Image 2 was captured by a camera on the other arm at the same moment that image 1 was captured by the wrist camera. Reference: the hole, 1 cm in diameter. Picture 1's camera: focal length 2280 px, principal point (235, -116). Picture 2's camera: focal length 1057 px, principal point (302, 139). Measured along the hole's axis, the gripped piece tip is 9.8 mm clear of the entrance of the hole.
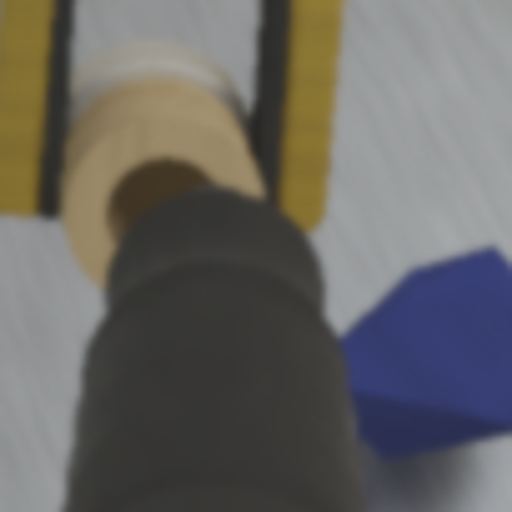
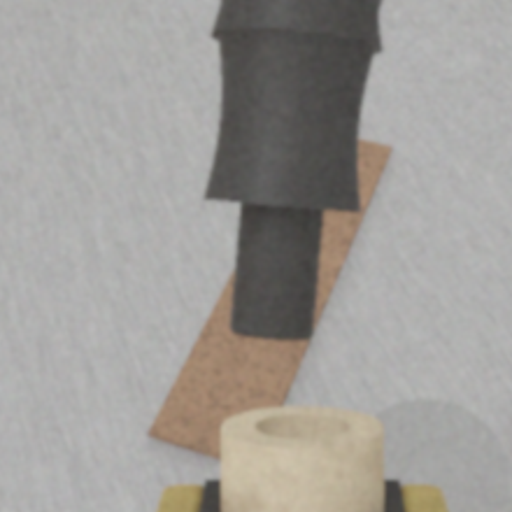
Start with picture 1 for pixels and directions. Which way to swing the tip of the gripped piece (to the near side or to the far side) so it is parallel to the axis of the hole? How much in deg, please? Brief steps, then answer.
If it were straight, the gripped piece would be seen about 18° from end-on
It's seen about 20° from end-on
Its rear end leans 20 - 18 = 2° to the far side, so its tip points to the near side
Answer: far side, 2 degrees
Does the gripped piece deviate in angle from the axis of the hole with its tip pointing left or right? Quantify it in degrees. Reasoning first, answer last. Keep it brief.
Tip at (215, 234)
30 mm back along its center line: (214, 386)
If it were straight, that would be at (255, 366)
The difference has a component of 44.4 px left
At about 14.89 px/mm, that's 44.4 / 14.89 = 3.0 mm
Its rear end leans asin(3.0 / 30) = 6° that way, so its tip points right
Answer: right, 6 degrees
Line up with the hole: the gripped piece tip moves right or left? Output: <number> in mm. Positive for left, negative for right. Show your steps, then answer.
Tip at (215, 234), hole at (165, 214)
Gap along the axis ≈ 9.8 mm
Pushed straight in, it lands at (204, 200)
Its miss has a component of 42.0 px right
Scale that way ≈ 11.87 px/mm
Offset = 42.0 / 11.87 = 3.5 mm
Answer: 3.5
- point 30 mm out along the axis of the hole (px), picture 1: (193, 334)
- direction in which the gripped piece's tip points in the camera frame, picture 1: [-0.01, -0.19, 0.98]
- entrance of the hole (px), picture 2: (302, 425)
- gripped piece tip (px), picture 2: (271, 334)
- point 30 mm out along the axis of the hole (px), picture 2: (302, 139)
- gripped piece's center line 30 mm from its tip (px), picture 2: (296, 48)
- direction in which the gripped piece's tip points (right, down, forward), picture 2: [-0.09, 0.99, -0.06]
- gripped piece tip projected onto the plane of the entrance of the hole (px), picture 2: (271, 429)
